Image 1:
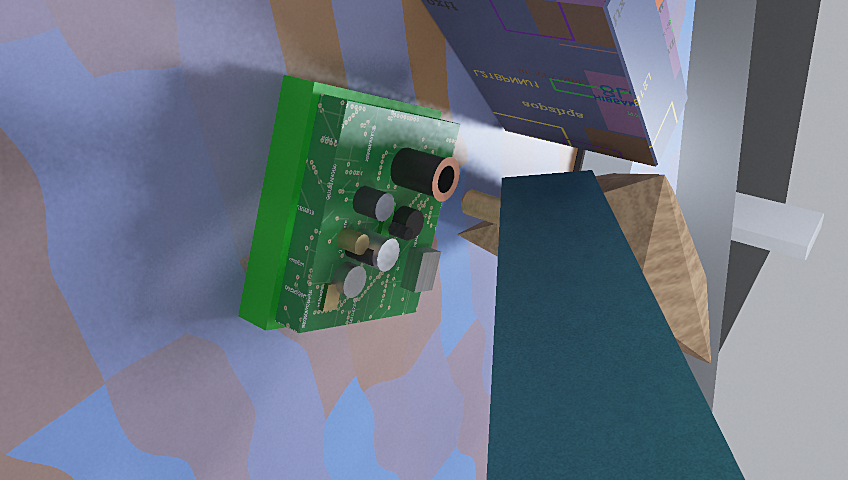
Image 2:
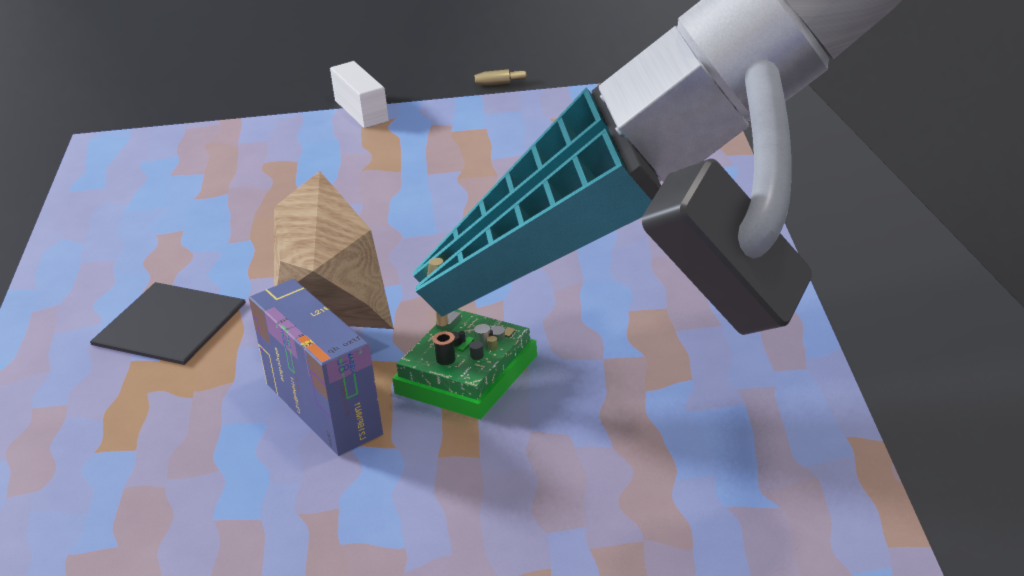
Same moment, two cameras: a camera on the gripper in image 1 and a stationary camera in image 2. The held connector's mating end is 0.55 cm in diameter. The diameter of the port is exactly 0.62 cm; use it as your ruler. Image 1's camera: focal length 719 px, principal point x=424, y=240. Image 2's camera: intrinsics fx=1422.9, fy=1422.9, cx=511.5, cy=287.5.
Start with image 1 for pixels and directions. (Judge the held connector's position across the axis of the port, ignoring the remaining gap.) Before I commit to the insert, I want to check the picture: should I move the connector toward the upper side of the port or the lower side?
Move it toward the upper side in the picture.
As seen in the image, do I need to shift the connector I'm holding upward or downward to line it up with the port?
upward
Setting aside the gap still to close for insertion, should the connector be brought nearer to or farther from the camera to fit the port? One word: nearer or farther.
nearer
